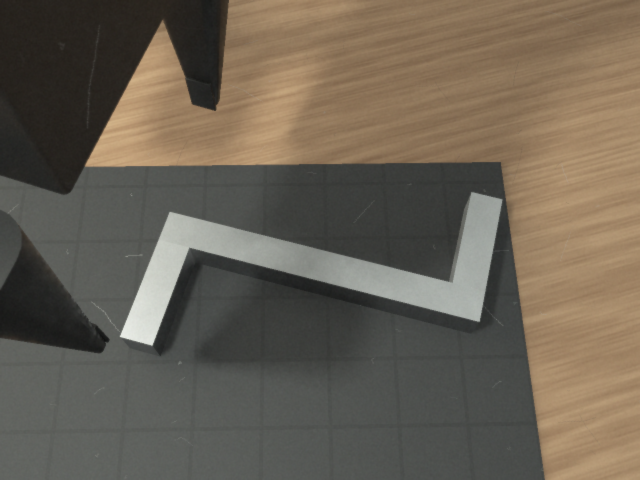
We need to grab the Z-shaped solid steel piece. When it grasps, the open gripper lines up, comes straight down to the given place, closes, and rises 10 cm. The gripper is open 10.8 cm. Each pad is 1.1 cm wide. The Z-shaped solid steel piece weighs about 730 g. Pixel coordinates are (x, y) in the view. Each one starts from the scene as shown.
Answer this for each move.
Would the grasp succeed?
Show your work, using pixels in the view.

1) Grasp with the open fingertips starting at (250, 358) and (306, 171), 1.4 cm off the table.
Way in: clear.
The fingers overlap it by 0.6 cm from their tips.
Width at the pads: 1.6 cm
Once gripped, the pads press on it head-on.
Weight: about 730 g
Center of mass: (319, 272), 2.1 cm horizontally from the middle of where it's gripped
The pads can hold that.
Answer: Yes

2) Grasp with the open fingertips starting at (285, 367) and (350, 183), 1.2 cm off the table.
Way in: clear.
The fingers overlap it by 0.8 cm from their tips.
Width at the pads: 1.6 cm
Once gripped, the pads press on it head-on.
Weight: about 730 g
Center of mass: (319, 272), 0.0 cm horizontally from the middle of where it's gripped
The pads can hold that.
Answer: Yes

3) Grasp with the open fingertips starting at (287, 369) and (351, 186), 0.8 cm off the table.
Way in: clear.
The fingers overlap it by 1.2 cm from their tips.
Width at the pads: 1.6 cm
Once gripped, the pads press on it head-on.
Weight: about 730 g
Center of mass: (319, 272), 0.1 cm horizontally from the middle of where it's gripped
The pads can hold that.
Answer: Yes

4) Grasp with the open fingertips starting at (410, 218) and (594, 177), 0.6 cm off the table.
Way in: clear.
The fingers overlap it by 1.5 cm from their tips.
They only catch its edge, so the first finger pushes it aside.
Answer: No

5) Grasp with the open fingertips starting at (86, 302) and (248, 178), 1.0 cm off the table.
Way in: clear.
The fingers overlap it by 1.0 cm from their tips.
They meet a corner or a slope.
That's too steep for friction to hold.
Answer: No

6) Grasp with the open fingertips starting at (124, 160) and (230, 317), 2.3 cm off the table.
Way in: clear.
Between the pads: nothing. They close 0.2 cm short of it.
Answer: No
